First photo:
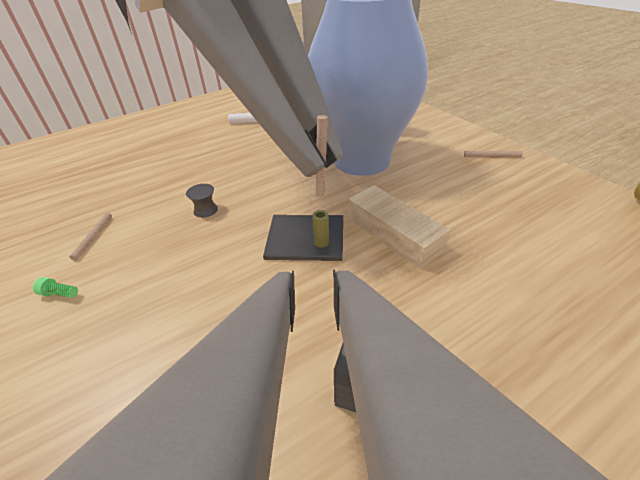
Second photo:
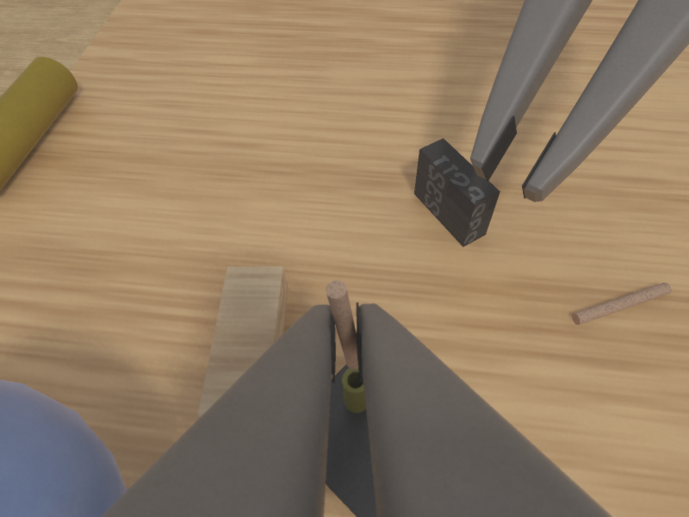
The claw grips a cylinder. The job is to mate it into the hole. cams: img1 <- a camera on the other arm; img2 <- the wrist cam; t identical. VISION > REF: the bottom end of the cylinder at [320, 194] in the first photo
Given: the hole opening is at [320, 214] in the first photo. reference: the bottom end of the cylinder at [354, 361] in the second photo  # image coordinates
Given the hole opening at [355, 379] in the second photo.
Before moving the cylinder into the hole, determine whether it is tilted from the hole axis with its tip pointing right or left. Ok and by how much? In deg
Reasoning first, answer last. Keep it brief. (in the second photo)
Tip at [354, 361]
50 mm back along its center line: [336, 291]
If it were straight, that would be at [350, 292]
The difference has a component of 13.6 px left
At about 3.54 px/mm, that's 13.6 / 3.54 = 3.8 mm
Its top leans asin(3.8 / 50) = 4° that way, so its tip points right
Final answer: right, 4 deg
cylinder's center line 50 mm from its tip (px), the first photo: [322, 119]
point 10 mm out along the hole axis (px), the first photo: [319, 202]
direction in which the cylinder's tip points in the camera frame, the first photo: [-0.01, 0.77, 0.64]
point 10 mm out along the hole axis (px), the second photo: [354, 370]
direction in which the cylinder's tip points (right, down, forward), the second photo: [0.12, 0.56, 0.82]
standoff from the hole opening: 16.8 mm
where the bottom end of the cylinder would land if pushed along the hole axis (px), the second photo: [355, 378]
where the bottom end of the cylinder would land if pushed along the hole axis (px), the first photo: [321, 214]
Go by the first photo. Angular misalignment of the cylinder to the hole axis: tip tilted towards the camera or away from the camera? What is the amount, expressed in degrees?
towards, 2 deg
